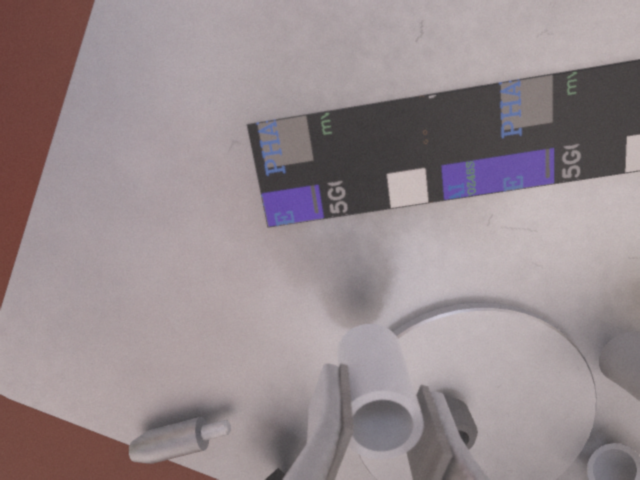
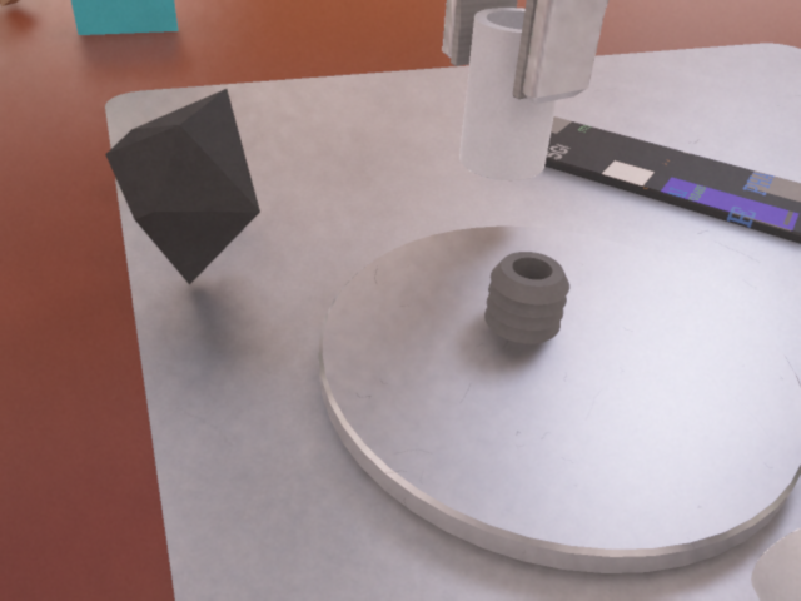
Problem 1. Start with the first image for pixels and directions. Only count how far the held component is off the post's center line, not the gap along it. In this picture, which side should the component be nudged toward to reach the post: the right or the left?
It should be nudged toward the right.
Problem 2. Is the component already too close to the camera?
Yes
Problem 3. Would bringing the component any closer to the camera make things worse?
Yes
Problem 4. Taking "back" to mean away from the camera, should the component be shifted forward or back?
back
